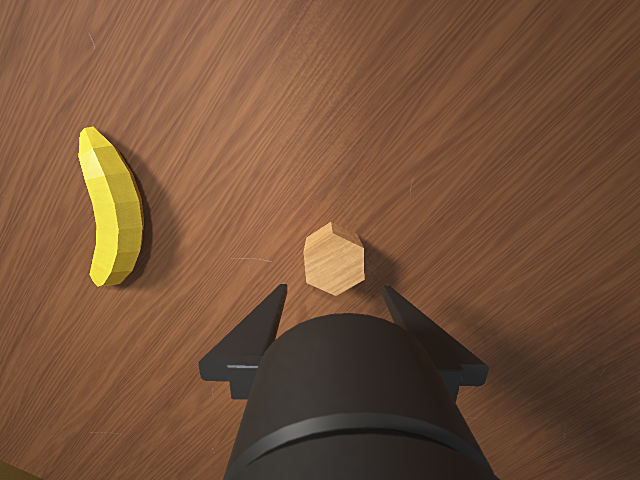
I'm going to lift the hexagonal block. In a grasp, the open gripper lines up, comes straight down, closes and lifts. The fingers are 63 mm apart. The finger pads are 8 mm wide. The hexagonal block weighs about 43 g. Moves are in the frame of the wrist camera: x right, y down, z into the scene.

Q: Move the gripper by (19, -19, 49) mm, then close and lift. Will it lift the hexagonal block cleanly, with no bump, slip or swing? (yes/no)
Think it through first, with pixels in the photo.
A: Open fingertips: (316, 255) and (389, 256)
Their height above the table: 18 mm
Way in: a finger hits the hexagonal block at (315, 260).
Answer: no

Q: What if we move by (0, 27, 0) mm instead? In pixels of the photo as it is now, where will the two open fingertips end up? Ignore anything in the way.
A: (287, 328) and (382, 330)

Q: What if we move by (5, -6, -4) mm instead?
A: (293, 280) and (391, 282)

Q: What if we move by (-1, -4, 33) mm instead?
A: (292, 275) and (370, 277)

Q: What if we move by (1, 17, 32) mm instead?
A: (293, 302) and (372, 303)

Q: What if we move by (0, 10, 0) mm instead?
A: (287, 303) and (382, 305)

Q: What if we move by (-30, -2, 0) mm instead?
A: (241, 285) and (336, 287)

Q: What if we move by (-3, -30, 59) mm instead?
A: (292, 242) and (362, 243)

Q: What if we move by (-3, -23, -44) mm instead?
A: (269, 260) and (398, 262)
